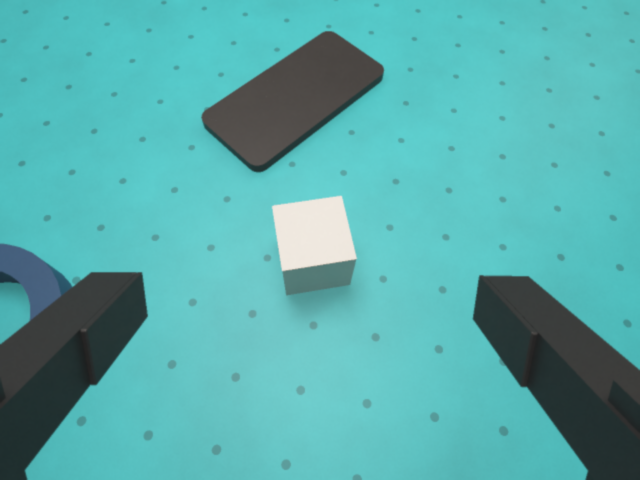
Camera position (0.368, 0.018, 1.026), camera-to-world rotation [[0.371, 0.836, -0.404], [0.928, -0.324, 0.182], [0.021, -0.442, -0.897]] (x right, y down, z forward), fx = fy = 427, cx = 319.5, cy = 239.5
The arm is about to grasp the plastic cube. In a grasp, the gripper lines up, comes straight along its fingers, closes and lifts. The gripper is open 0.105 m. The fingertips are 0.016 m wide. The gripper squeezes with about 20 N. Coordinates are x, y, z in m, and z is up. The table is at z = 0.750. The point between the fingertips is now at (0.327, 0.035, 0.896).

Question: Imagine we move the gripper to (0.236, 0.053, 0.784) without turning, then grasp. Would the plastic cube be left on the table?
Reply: No
